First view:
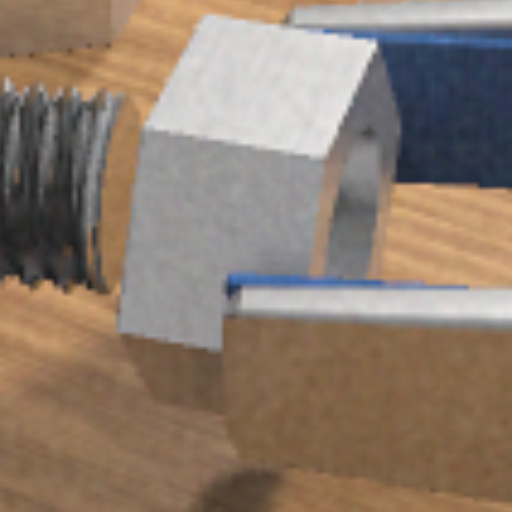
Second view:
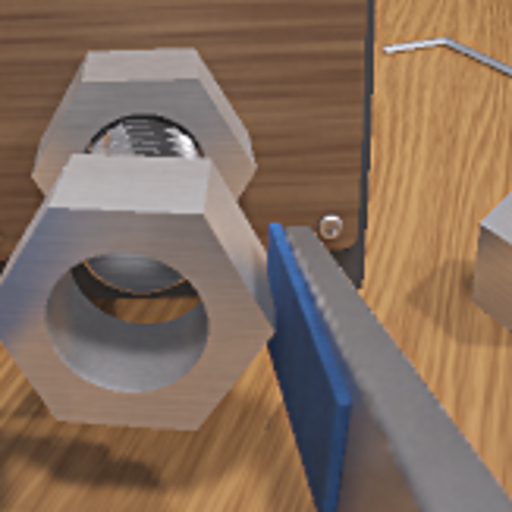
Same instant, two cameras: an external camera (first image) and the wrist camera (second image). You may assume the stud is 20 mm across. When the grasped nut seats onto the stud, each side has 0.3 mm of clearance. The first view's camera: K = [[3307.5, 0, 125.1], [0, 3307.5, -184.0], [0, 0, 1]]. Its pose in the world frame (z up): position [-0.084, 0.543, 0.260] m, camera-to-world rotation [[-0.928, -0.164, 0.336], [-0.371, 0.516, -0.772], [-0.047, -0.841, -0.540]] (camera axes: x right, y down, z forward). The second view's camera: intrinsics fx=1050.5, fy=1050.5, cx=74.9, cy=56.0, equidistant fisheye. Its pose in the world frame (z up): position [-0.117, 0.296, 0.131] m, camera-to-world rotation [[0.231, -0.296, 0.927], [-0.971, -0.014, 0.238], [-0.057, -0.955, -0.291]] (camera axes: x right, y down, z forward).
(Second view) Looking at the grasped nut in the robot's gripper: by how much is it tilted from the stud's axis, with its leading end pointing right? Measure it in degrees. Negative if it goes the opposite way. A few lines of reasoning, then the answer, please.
Leading end at (141, 261)
10 mm back along its center line: (132, 297)
If it were straight, that would be at (140, 297)
The difference has a component of 7.9 px left
At about 7.66 px/mm, that's 7.9 / 7.66 = 1.0 mm
Its rear end leans asin(1.0 / 10) = 6° that way, so its leading end points right
=> 6
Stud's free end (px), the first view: (121, 194)
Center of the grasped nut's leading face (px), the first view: (176, 208)
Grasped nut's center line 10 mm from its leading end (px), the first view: (279, 226)
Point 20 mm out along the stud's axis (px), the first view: (331, 215)
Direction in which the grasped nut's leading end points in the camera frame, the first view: [-0.95, -0.14, 0.29]
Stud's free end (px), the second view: (142, 237)
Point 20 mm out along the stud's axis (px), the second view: (140, 309)
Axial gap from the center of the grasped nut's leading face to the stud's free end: 5.3 mm
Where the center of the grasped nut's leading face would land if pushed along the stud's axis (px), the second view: (142, 243)
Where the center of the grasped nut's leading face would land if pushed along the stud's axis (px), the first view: (122, 202)
